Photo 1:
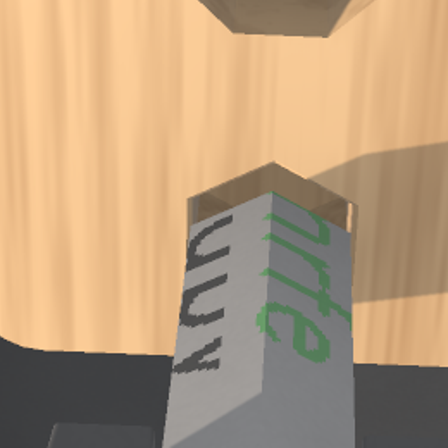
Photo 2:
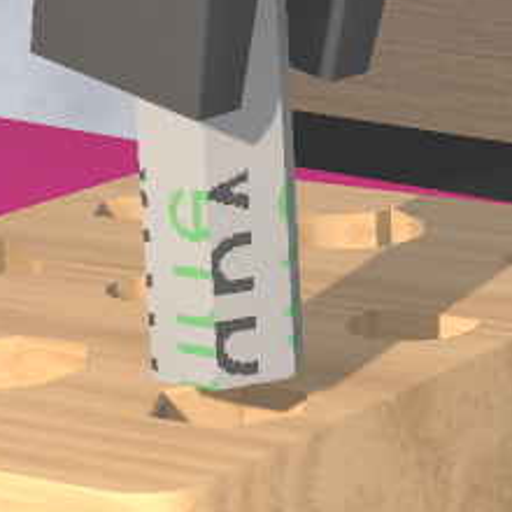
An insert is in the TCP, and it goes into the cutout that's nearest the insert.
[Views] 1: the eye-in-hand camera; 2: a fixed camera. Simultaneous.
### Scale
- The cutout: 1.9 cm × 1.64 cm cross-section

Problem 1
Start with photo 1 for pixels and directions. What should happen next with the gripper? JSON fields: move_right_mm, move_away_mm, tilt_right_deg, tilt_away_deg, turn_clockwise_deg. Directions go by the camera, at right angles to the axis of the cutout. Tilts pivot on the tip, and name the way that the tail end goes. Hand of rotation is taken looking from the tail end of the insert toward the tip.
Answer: {"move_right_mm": 0.1, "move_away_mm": 0.0, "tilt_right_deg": 0, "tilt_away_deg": 0, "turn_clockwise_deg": 0}
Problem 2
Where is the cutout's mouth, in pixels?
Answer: (271, 242)
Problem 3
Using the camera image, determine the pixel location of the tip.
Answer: (269, 266)
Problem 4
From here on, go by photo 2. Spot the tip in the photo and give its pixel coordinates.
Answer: (229, 366)
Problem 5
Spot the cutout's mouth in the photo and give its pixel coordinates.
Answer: (231, 401)
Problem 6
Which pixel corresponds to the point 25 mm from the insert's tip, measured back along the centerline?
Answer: (217, 150)
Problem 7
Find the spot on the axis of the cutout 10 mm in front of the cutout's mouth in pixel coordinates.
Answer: (227, 316)
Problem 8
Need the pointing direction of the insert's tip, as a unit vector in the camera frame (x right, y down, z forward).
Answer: [0.02, 0.97, 0.23]
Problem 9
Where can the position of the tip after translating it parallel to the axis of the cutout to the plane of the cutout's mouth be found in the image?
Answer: (231, 401)
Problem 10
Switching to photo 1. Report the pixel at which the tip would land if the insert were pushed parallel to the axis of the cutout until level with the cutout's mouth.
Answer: (270, 242)
